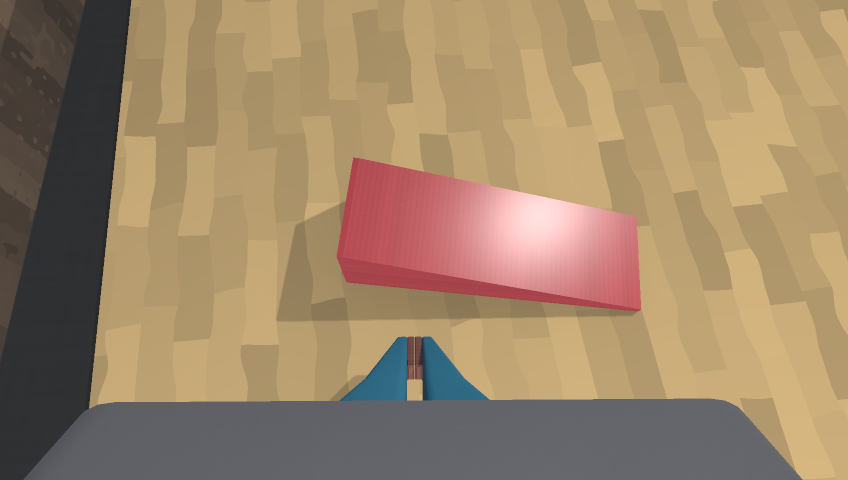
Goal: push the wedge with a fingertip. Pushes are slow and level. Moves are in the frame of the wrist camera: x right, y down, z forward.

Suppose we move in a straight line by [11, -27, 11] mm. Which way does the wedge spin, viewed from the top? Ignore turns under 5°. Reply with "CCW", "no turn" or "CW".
no turn
